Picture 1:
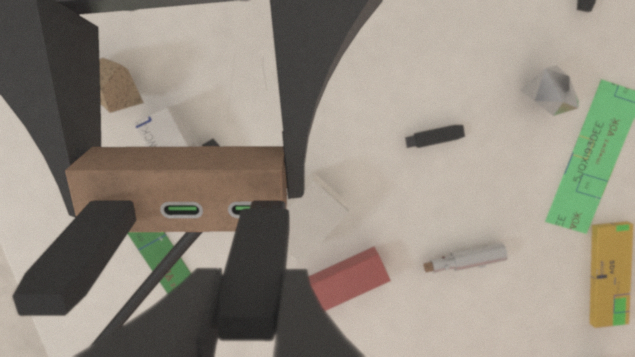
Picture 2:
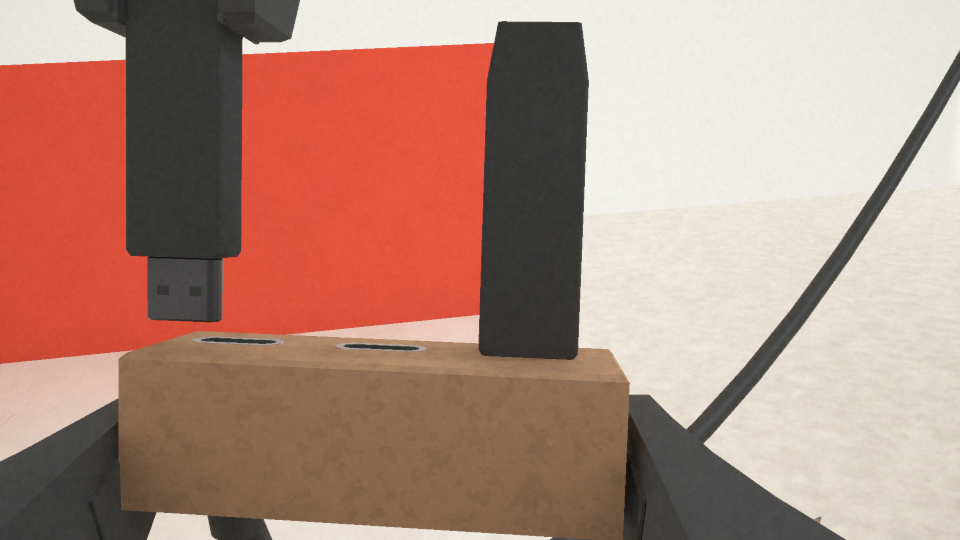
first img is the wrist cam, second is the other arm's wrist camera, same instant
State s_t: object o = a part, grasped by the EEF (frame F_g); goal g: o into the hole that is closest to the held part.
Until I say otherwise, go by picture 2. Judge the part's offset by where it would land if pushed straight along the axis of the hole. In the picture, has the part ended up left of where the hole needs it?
Yes
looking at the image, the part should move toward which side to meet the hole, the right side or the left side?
the right side
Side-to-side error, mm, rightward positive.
-6 mm
